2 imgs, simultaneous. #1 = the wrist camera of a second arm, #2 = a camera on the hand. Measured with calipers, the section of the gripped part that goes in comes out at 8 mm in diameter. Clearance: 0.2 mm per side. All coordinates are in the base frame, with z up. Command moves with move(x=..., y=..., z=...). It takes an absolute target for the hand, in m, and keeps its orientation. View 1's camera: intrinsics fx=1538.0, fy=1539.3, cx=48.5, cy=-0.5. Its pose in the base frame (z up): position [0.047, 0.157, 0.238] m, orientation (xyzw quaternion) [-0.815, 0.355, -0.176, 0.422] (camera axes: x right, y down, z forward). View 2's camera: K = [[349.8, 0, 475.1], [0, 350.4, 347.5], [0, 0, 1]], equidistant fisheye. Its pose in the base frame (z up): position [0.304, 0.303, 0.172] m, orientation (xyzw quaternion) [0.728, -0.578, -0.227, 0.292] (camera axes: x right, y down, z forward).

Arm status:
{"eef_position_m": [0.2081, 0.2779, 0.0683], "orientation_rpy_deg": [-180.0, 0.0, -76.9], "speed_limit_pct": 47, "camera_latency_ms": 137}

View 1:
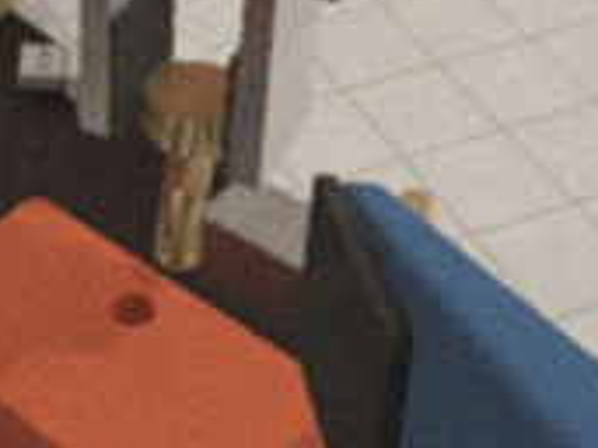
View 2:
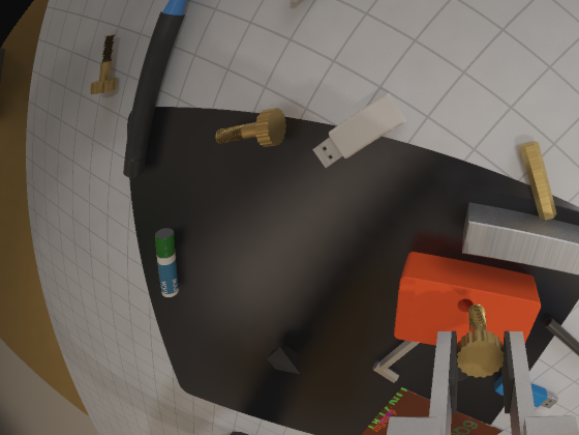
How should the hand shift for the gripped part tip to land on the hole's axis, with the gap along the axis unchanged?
move(x=0.2014, y=0.2821, z=0.0683)
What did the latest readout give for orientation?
[-180.0, 0.0, -76.9]
